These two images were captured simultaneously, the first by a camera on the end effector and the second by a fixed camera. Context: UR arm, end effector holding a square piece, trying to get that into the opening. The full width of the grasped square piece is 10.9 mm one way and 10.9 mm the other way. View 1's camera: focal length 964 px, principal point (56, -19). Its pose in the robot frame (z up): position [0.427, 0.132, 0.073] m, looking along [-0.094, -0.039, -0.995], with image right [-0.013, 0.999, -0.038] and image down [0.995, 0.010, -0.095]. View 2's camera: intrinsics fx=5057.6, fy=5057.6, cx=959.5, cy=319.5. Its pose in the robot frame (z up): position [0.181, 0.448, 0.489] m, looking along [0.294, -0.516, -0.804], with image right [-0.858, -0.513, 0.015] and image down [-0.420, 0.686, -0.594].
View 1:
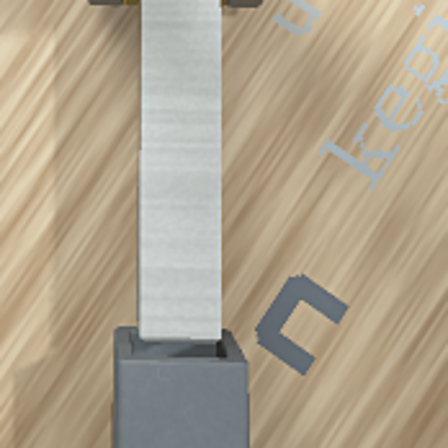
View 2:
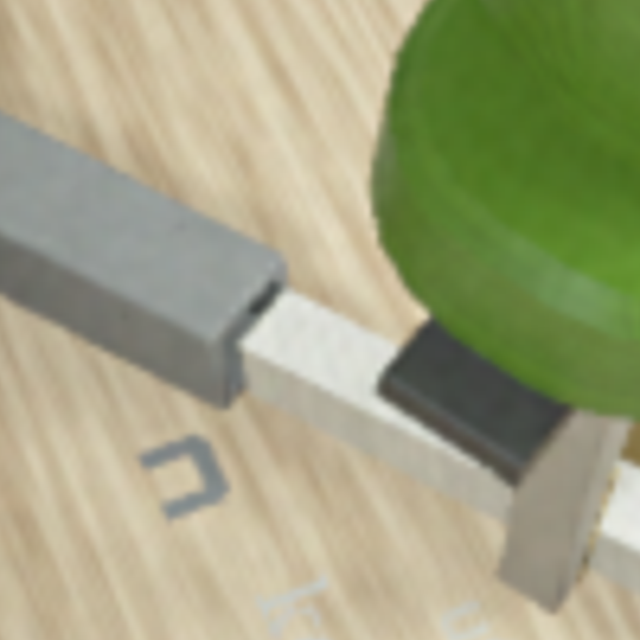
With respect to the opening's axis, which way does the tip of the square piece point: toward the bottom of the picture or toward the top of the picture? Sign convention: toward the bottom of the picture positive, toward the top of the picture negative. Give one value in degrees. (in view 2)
0
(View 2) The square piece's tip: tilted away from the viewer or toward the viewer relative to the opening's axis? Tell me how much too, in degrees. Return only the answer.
0°
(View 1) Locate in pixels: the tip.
(177, 332)
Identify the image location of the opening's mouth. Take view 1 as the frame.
(177, 343)
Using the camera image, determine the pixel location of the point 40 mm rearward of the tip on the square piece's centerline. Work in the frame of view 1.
(177, 44)
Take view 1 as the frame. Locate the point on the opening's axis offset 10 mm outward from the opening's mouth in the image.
(177, 269)
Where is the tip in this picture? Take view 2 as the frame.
(263, 339)
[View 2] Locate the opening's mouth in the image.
(254, 334)
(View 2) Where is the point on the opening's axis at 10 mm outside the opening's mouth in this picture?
(315, 365)
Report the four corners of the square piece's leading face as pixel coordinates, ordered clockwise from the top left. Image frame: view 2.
(281, 294), (287, 335), (246, 384), (239, 342)
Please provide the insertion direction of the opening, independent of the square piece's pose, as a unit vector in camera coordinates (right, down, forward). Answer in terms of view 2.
[-0.86, -0.42, 0.29]
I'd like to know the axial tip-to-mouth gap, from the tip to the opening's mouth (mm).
1.5 mm
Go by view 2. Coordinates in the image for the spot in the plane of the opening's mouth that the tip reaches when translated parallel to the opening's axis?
(254, 334)
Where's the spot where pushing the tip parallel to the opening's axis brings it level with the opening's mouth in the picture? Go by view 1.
(177, 343)
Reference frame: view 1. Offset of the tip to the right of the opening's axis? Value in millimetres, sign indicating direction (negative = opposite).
0.0
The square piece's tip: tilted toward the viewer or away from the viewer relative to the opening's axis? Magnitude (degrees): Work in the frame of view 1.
0°
